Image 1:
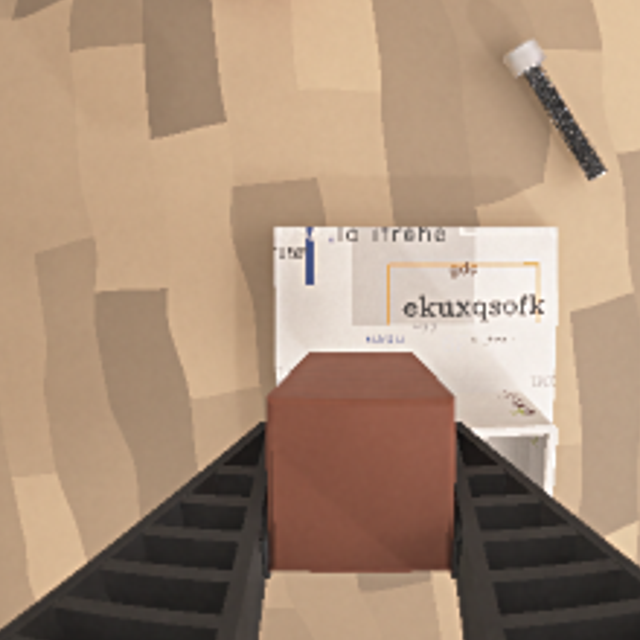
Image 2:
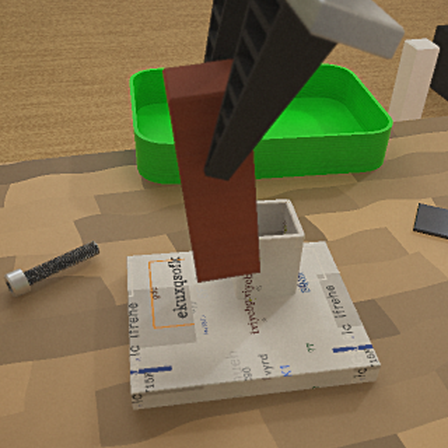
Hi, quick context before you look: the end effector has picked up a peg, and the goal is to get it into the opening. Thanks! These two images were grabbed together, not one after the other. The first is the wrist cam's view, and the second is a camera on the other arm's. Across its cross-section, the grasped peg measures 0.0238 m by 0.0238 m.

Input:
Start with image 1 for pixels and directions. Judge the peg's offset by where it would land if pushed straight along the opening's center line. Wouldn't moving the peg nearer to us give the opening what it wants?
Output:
No
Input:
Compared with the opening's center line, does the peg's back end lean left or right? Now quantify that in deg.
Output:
right, 2°
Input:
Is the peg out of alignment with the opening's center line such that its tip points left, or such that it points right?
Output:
left
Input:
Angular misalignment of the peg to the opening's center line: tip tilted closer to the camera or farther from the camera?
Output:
farther
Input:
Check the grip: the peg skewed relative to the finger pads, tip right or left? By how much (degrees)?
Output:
0°
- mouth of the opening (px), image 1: (499, 480)
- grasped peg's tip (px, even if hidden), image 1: (360, 402)
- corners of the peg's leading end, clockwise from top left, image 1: (313, 355), (408, 355), (407, 447), (313, 447)
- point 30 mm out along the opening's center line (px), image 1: (526, 530)
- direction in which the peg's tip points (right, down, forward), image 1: [0.00, 0.12, 0.99]
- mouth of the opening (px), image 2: (266, 218)
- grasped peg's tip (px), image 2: (224, 258)
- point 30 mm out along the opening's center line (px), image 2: (271, 160)
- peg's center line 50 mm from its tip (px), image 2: (211, 144)
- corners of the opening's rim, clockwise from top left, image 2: (235, 205), (285, 202), (298, 233), (244, 236)
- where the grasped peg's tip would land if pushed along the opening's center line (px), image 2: (224, 275)
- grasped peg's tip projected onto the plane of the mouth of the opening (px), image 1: (360, 392)
